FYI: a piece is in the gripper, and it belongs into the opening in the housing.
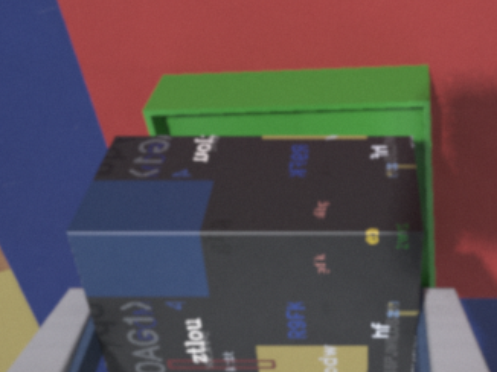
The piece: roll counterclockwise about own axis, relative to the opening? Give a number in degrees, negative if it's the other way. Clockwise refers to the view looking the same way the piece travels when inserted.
-5

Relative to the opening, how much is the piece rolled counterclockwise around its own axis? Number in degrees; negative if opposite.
-5

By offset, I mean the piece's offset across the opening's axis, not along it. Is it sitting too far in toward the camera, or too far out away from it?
Too far in toward the camera

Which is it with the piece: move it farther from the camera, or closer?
Move it farther from the camera, 5.8 mm.

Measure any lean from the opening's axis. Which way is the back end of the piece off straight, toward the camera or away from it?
Toward the camera, by 2°.

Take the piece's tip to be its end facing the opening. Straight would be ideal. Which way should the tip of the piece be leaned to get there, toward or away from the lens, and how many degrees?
Toward the lens, 2°

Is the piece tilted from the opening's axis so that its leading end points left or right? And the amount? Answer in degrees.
Left, 3°

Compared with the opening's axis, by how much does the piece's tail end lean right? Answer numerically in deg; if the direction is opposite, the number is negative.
3

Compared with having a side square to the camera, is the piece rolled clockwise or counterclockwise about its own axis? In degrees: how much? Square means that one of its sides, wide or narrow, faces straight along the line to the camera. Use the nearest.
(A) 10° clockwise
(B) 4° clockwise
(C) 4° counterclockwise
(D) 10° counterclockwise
D
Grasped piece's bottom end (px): (273, 244)
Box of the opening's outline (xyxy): [150, 106, 430, 301]
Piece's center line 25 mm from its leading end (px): (258, 348)
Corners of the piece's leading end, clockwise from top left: (115, 134), (412, 134), (402, 333), (159, 333)
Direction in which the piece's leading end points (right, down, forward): [0.00, -0.53, 0.85]
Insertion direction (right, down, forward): [0.06, -0.54, 0.84]
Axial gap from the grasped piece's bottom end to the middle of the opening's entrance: 16.0 mm
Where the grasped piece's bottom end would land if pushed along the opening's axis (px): (285, 191)
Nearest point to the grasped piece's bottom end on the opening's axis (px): (291, 268)
